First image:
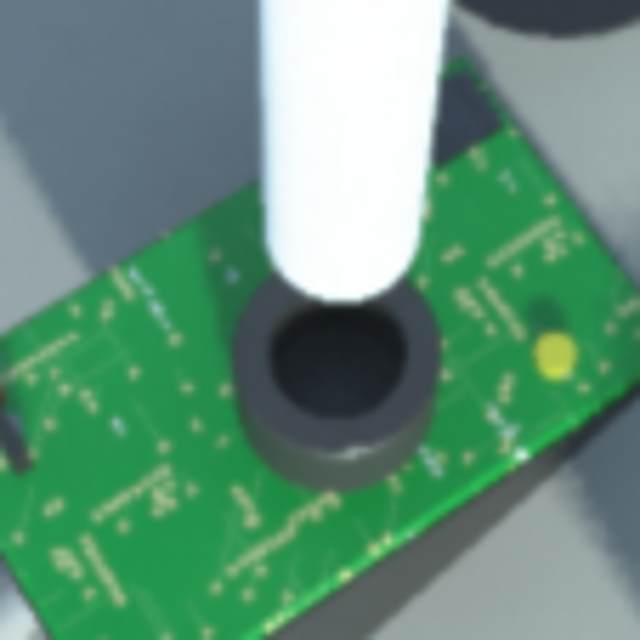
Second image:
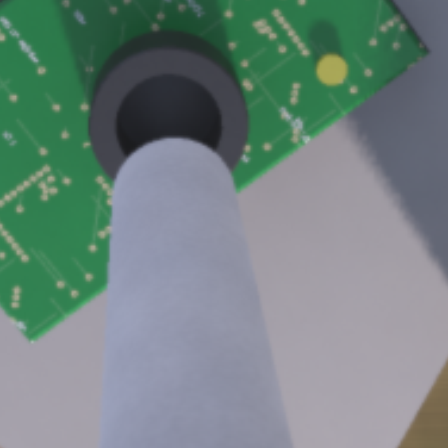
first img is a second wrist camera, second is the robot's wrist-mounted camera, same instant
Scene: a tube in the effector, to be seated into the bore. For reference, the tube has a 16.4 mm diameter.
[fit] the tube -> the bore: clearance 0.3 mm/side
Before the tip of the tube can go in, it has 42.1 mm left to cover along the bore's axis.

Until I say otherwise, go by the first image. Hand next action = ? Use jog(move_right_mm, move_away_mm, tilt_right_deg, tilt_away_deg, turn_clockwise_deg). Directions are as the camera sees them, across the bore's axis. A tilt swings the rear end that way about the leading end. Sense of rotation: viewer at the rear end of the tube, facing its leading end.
jog(0.0, 0.0, 0, 0, 0)
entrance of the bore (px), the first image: (337,351)
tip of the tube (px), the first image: (342,224)
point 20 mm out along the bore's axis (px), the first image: (339,295)
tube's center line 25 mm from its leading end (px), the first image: (346,133)
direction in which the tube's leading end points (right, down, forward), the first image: [-0.06, 0.49, 0.87]
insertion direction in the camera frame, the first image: [-0.06, 0.50, 0.86]
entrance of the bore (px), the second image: (169,126)
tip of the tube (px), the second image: (174,197)
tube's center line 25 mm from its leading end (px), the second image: (179,256)
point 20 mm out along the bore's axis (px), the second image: (171,157)
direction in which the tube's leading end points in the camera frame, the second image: [-0.08, -0.21, 0.97]
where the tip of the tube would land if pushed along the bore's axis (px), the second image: (169,126)
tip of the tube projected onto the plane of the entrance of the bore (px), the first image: (337,351)
